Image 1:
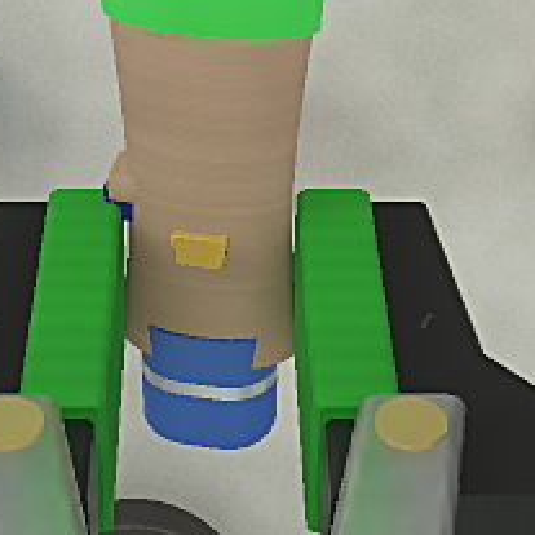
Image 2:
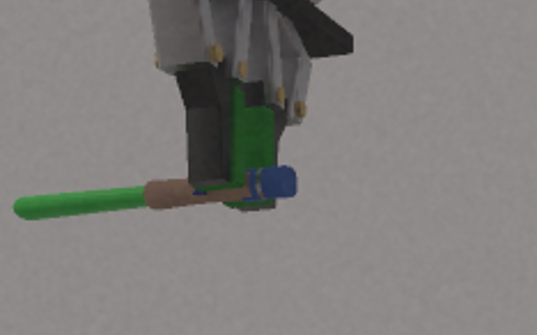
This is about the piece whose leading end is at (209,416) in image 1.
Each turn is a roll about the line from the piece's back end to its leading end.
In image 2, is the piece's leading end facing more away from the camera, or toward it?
toward

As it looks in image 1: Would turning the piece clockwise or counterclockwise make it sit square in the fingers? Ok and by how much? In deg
counterclockwise, 11.6°
